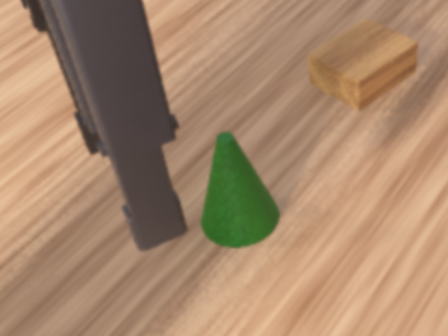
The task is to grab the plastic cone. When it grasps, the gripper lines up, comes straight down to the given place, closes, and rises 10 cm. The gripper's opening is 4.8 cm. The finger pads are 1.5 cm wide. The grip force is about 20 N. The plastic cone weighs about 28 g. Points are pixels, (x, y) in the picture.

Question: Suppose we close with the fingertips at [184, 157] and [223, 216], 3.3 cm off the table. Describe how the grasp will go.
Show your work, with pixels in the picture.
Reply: Way in: clear.
The fingers overlap it by 0.9 cm from their tips.
They meet a corner or a slope.
That's too steep for friction to hold.
Answer: It slips out as the fingers close.
